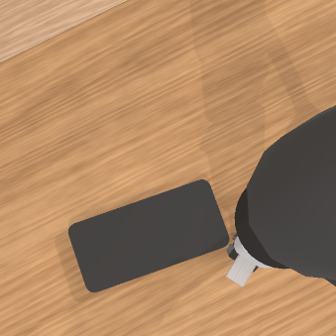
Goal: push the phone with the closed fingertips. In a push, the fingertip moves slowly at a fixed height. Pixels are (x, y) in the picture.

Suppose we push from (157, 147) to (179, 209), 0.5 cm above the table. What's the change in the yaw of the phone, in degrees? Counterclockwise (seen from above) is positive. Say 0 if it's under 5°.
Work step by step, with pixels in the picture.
In the picture, it goes mostly down.
The center of mass is at (148, 235).
The push's line passes right of the center of mass.
Pushing down, right of the center of mass, turns it clockwise.
Answer: -19
